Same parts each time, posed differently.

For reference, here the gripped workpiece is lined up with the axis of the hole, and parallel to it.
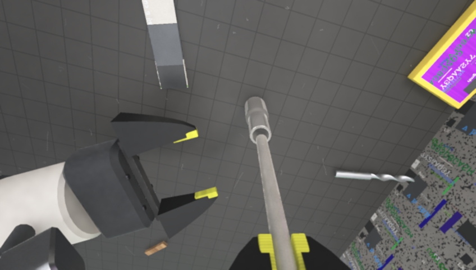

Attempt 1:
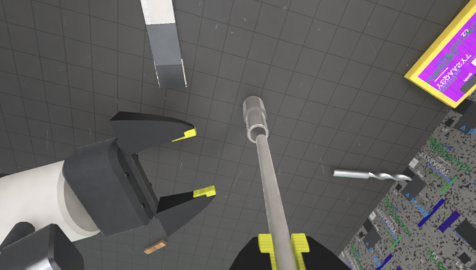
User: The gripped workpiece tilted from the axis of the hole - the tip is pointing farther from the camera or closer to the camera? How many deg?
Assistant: 0.0°

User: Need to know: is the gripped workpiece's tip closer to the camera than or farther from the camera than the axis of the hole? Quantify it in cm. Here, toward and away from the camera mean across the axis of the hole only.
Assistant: 0.04 cm farther

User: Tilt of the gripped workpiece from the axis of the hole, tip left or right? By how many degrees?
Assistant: 0.0°
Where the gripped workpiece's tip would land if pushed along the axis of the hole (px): [260, 134]

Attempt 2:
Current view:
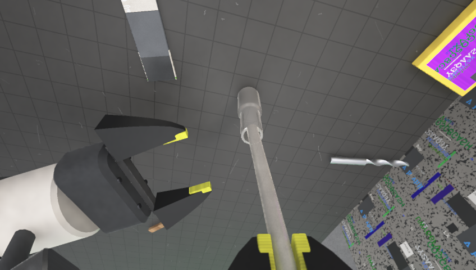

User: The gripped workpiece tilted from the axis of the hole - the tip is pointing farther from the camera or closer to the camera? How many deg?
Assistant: 2.5° farther

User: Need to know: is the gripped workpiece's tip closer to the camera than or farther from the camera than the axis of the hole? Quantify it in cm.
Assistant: 0.73 cm closer

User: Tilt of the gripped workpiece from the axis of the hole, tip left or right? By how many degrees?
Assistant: 4.5° left
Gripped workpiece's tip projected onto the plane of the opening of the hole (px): [252, 128]

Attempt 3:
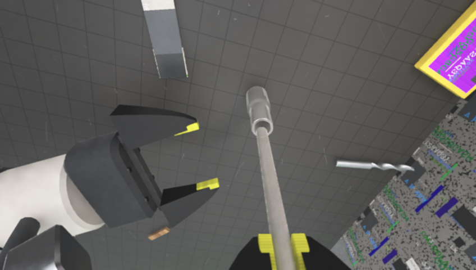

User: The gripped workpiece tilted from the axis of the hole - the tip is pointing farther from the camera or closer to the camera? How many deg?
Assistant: 0.0°

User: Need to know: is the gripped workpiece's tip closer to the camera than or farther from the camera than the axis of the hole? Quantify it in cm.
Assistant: 0.11 cm closer

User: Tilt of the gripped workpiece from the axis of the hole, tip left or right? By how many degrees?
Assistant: 0.1° left
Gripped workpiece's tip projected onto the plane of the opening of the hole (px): [260, 127]

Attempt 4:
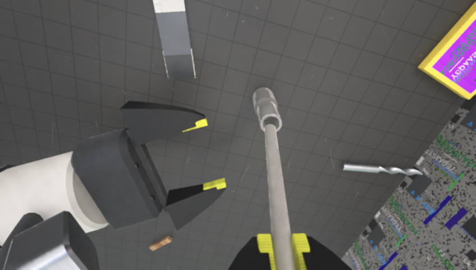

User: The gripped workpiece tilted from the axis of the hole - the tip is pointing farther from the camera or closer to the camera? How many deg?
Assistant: 4.6° closer

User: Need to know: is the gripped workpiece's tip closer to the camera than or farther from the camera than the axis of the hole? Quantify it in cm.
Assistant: 0.08 cm closer

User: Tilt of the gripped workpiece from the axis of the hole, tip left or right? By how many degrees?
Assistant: 5.4° right
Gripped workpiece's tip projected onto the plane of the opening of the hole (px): [268, 124]

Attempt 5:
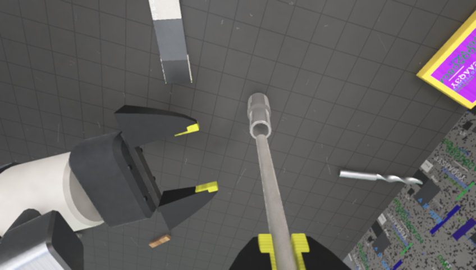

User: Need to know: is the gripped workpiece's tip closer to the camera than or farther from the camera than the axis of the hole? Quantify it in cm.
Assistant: 0.35 cm farther

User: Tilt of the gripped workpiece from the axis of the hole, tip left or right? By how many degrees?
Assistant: 3.0° left
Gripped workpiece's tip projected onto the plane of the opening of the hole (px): [260, 134]
